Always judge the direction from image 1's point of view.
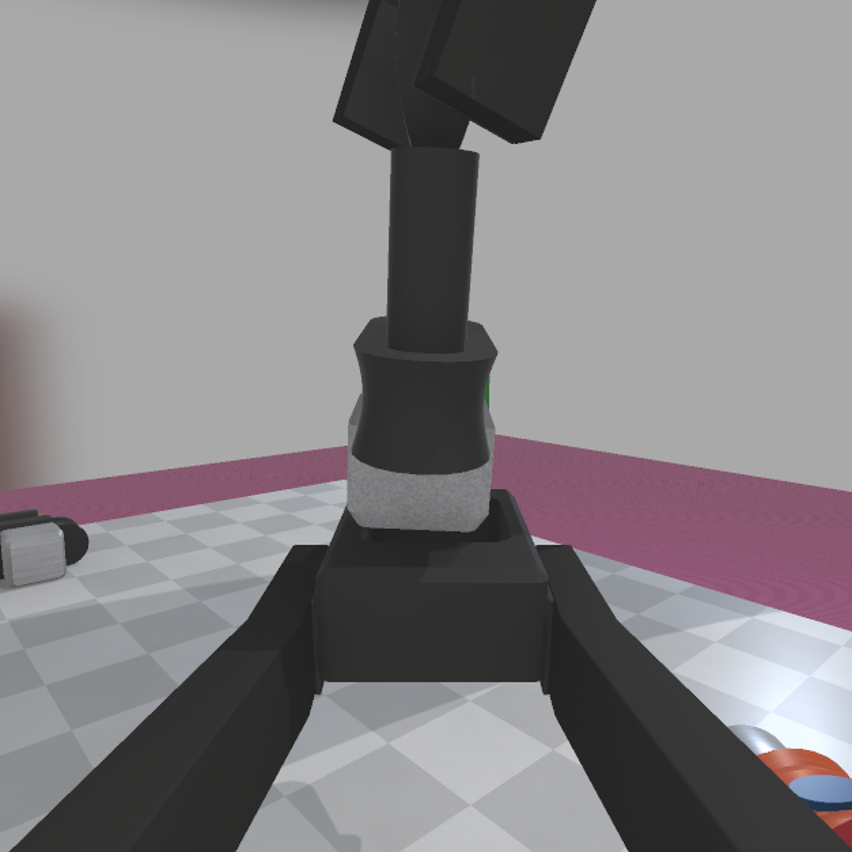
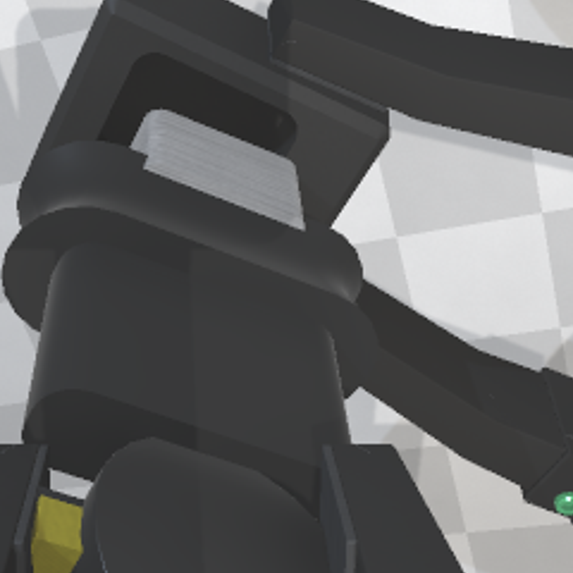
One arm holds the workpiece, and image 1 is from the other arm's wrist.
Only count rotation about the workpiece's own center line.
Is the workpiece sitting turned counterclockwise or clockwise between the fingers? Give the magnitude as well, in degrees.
clockwise, 24°
